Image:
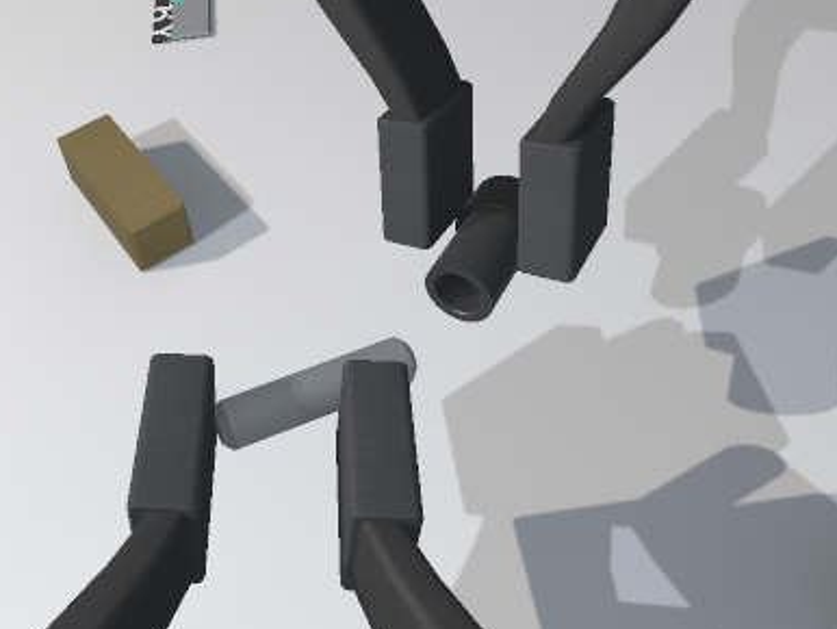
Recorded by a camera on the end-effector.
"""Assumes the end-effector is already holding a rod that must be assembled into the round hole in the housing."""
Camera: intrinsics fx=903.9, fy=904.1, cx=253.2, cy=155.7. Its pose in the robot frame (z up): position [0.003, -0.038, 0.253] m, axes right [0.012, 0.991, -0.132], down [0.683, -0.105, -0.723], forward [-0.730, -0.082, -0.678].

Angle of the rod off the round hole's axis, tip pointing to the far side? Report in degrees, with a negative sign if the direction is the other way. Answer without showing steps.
-10
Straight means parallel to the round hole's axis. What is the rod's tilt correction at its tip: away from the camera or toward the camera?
The tip needs 10° away from the camera.
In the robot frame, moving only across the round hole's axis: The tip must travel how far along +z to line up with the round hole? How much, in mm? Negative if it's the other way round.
1
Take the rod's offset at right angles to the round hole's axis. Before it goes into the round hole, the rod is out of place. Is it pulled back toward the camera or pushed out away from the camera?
Pushed out
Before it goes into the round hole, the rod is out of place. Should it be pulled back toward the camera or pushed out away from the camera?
Pulled back
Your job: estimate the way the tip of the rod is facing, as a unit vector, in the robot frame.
[-0.37, 0.92, -0.11]
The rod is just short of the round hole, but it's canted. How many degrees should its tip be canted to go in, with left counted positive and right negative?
+32°
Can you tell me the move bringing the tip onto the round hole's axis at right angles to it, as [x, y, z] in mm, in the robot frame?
[0.7, 1.2, 1.3]
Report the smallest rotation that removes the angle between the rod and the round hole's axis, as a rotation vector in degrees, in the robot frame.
[-2, 3, 33]
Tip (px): [409, 357]
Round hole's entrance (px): [458, 294]
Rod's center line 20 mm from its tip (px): [292, 401]
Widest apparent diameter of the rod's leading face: 31 px
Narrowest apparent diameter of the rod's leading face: 11 px
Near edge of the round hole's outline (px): [467, 280]
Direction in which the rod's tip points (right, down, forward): [0.93, -0.27, 0.27]
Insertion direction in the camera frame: [0.56, -0.55, 0.62]
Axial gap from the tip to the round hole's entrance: 15 mm
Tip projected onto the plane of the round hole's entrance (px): [449, 296]
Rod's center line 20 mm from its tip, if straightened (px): [345, 453]
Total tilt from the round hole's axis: 34 degrees
